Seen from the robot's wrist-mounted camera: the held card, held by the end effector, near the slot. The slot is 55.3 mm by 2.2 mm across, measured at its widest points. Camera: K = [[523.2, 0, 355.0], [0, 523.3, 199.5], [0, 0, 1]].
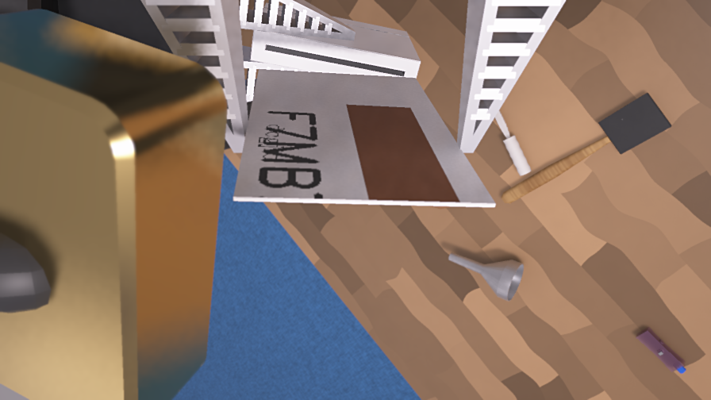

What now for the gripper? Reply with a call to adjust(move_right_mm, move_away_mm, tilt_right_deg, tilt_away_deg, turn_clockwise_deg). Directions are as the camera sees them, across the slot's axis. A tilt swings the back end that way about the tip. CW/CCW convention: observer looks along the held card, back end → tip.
adjust(-0.7, 3.6, -3, 1, 7)

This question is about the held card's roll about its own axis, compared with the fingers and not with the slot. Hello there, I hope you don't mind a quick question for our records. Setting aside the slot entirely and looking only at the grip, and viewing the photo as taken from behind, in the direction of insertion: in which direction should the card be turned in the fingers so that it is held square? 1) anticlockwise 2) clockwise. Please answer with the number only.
1

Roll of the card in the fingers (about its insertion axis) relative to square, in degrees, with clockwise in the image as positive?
5°

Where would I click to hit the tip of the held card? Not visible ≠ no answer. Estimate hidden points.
x=338, y=74

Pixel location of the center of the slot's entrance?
x=336, y=61

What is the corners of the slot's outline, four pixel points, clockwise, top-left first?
x=266, y=44, x=404, y=71, x=403, y=76, x=265, y=50

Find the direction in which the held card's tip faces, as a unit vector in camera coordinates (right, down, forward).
[-0.10, -0.51, 0.86]

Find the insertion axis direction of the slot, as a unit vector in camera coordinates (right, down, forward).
[-0.04, -0.53, 0.85]

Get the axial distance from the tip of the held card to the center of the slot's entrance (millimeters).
26.6 mm

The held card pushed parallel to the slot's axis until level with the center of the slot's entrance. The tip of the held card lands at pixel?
x=337, y=51
